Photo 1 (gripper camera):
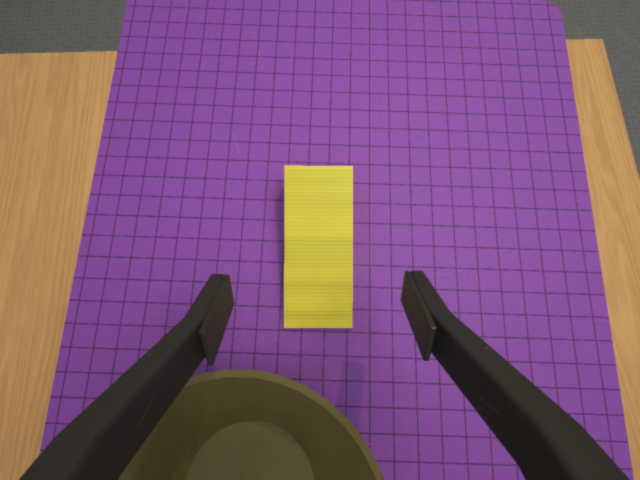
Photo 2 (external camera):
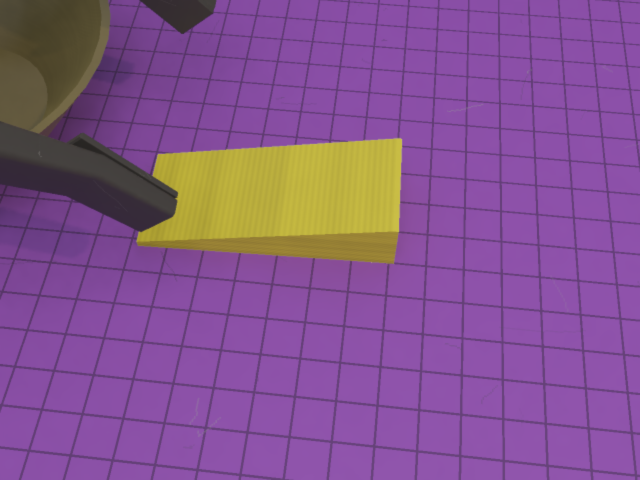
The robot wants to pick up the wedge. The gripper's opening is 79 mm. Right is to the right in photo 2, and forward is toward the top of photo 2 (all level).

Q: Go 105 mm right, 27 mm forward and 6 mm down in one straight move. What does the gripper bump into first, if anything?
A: Nothing
